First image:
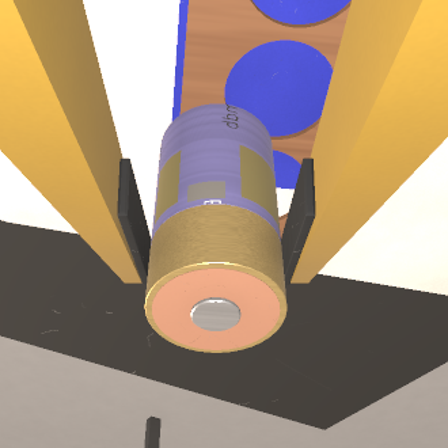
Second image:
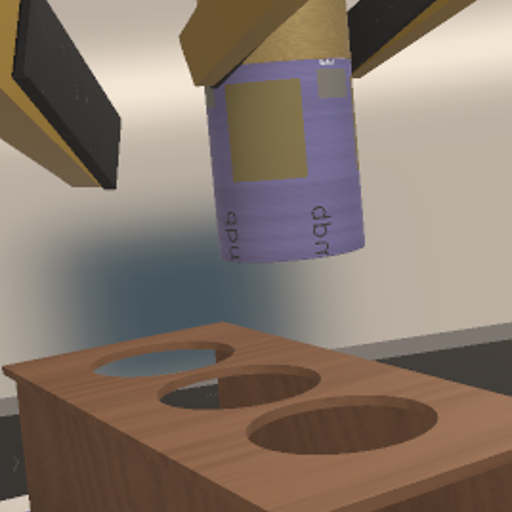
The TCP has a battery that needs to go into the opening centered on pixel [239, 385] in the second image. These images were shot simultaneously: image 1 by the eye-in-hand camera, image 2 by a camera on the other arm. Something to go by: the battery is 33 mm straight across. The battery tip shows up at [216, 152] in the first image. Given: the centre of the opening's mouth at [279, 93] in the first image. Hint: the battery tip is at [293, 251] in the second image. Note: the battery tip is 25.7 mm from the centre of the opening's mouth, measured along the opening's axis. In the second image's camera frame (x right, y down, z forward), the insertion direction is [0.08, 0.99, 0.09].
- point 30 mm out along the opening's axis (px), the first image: [286, 151]
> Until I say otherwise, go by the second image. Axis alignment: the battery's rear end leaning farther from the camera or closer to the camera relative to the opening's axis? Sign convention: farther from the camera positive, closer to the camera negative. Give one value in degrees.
0
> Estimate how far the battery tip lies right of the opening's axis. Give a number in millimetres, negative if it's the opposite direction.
14.3
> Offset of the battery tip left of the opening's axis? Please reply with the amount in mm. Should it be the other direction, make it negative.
-14.3
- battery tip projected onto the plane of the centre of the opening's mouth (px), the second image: [302, 362]
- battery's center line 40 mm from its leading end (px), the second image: [277, 74]
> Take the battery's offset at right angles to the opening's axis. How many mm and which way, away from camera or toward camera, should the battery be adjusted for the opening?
14.5 mm toward the camera.
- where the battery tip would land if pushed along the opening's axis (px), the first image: [216, 103]
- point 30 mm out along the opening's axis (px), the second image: [226, 246]
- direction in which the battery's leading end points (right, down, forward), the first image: [0.02, -0.76, 0.65]
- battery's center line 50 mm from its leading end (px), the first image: [215, 277]
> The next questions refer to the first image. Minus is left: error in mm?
-20.3 mm
